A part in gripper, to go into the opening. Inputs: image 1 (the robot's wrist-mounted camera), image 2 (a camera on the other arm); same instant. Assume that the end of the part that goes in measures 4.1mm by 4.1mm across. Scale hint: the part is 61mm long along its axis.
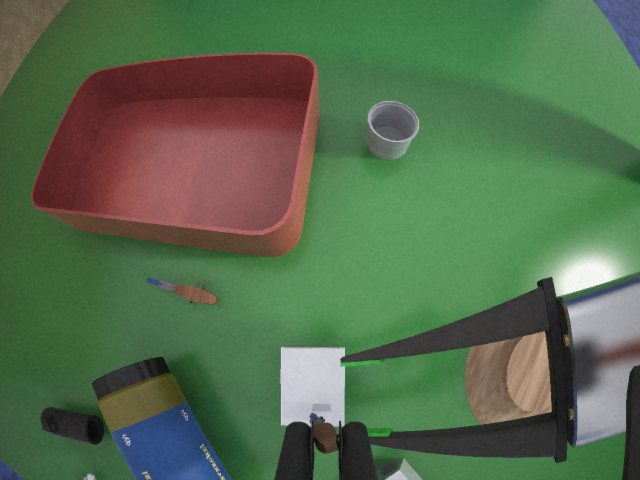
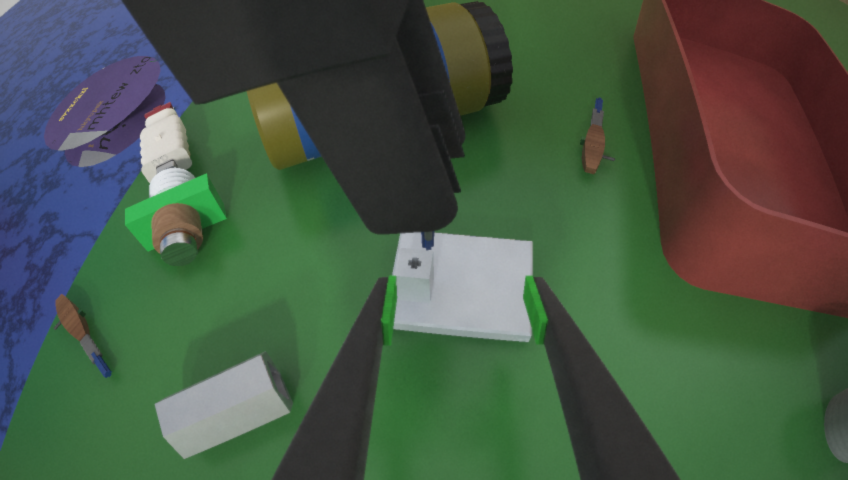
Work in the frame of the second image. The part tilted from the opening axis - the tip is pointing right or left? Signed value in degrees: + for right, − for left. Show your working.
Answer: Tip at (427, 245)
10 mm back along its center line: (427, 232)
If it were straight, that would be at (427, 228)
The difference has a component of 0.2 px right
At about 3.05 px/mm, that's 0.2 / 3.05 = 0.1 mm
Its back end leans asin(0.1 / 10) = 1° that way, so its tip points left
So: -1
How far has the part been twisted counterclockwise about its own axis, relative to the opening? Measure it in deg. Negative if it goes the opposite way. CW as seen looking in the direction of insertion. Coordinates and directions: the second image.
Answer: +15
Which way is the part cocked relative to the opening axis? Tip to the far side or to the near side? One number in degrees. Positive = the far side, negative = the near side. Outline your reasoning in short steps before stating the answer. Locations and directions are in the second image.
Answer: Tip at (427, 245)
10 mm back along its center line: (427, 232)
If it were straight, that would be at (427, 228)
The difference has a component of 4.3 px to the near side
At about 2.48 px/mm, that's 4.3 / 2.48 = 1.7 mm
Its back end leans asin(1.7 / 10) = 10° that way, so its tip points to the far side
So: +10
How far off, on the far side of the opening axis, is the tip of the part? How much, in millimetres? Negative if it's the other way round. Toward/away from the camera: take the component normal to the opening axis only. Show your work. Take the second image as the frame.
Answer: The second image: tip at (427, 245), opening at (414, 263)
The first image: tip at (312, 415), opening at (321, 420)
Let g be the gap along the axis, d the offset away from the second image's camera, and s the offset to the right in the second image
s ≈ 5.1 mm
In the second image it looks 5.8 mm out along the axis: 0.52 g + 0.85 d - 0.03 s = 5.8
In the first image it looks -5.1 mm across the axis (right is positive): -0.97 d - 0.25 s = -5.1
Solving: g = 5.0 mm, d = 3.9 mm
So: +3.9
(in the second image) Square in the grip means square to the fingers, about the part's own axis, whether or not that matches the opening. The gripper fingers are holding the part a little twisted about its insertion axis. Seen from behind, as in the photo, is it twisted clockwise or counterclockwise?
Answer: Counterclockwise
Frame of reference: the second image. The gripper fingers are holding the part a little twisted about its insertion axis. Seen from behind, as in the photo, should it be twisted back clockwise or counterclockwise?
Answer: Clockwise
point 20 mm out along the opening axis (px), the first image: (320, 430)
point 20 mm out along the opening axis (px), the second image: (411, 230)
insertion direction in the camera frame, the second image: [0.04, 0.56, 0.83]
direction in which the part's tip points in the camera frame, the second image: [0.02, 0.41, 0.91]
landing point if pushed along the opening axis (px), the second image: (428, 252)
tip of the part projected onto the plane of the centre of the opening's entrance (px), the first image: (313, 413)
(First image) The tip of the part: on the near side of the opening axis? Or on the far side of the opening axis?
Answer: near side
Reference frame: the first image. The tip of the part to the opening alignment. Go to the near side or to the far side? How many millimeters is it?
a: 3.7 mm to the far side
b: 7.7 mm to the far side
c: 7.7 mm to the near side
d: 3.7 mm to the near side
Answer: a
